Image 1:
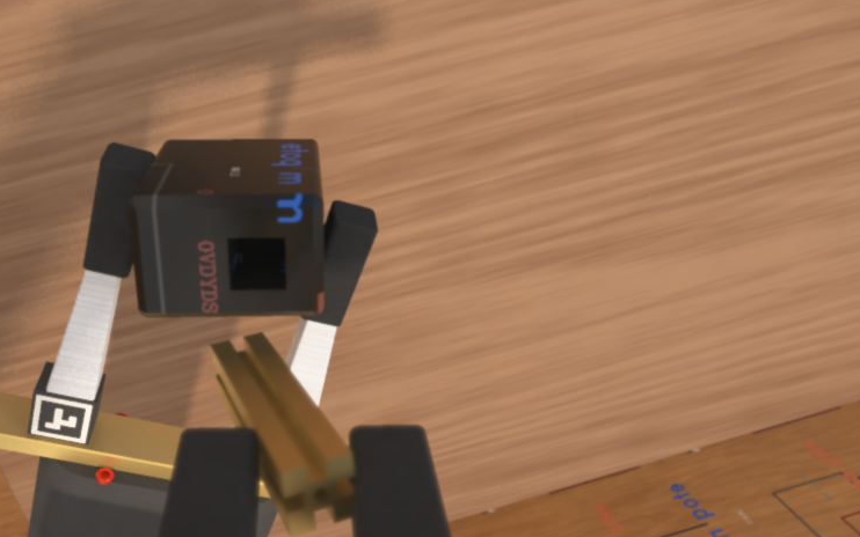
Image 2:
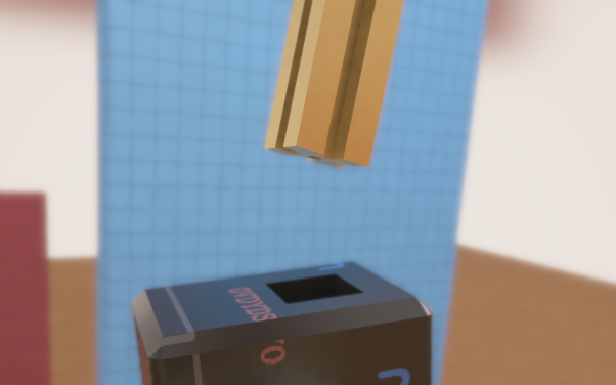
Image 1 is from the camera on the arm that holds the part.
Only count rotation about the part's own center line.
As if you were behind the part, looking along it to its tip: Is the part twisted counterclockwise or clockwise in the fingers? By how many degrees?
counterclockwise, 7 degrees

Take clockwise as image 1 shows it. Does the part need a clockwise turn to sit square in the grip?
yes

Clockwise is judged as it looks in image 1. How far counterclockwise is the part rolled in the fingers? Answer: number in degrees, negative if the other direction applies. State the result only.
7

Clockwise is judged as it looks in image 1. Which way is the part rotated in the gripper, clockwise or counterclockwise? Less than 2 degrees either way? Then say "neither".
counterclockwise
